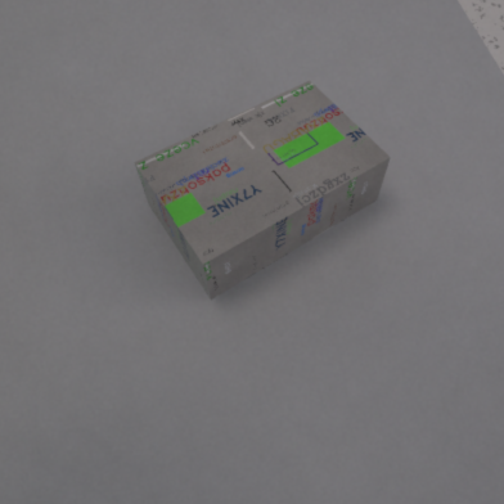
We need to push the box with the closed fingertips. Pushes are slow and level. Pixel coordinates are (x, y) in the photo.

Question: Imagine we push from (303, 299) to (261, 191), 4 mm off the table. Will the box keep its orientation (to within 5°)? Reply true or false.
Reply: true
